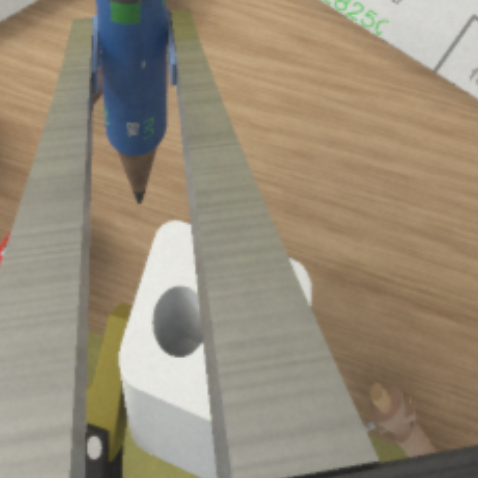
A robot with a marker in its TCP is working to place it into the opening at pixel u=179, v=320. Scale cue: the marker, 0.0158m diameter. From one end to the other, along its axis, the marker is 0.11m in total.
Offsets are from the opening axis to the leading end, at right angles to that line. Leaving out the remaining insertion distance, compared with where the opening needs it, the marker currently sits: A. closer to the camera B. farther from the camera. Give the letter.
B
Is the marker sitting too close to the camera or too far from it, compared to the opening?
Too far
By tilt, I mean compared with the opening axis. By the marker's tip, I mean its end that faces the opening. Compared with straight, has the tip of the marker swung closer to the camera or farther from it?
farther
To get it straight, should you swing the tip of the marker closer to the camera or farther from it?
closer
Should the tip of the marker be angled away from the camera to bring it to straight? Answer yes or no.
no
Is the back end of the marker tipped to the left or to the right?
right
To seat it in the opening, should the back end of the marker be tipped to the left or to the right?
left
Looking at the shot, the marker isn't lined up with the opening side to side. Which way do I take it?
Right
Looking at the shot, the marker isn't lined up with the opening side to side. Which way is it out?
Left
